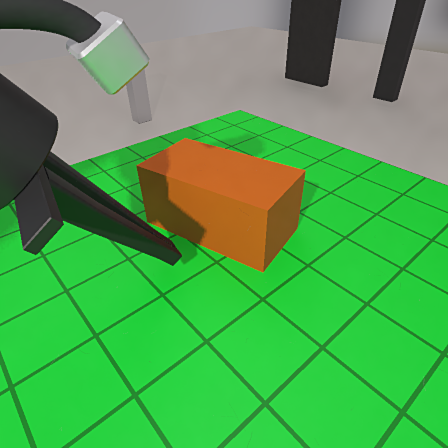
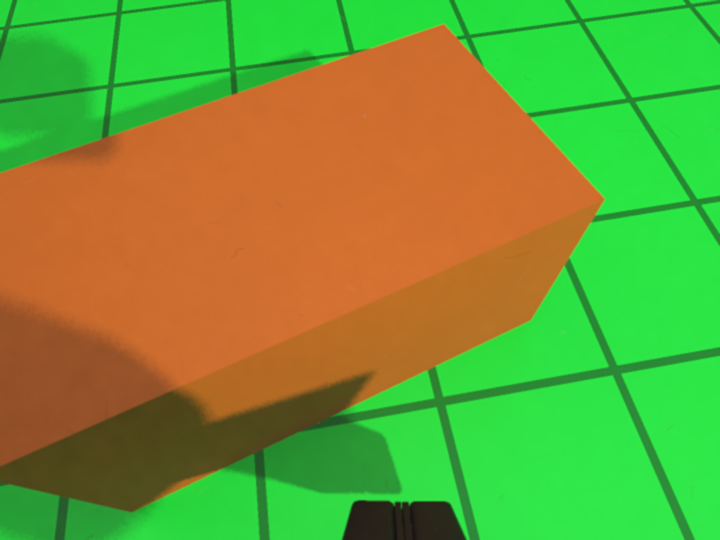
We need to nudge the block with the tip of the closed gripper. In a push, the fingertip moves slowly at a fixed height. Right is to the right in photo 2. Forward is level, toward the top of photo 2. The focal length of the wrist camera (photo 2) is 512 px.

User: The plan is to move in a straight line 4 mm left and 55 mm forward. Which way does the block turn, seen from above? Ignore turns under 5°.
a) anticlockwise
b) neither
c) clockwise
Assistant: a

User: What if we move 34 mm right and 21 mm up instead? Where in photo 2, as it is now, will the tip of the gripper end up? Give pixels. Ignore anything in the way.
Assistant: (592, 514)
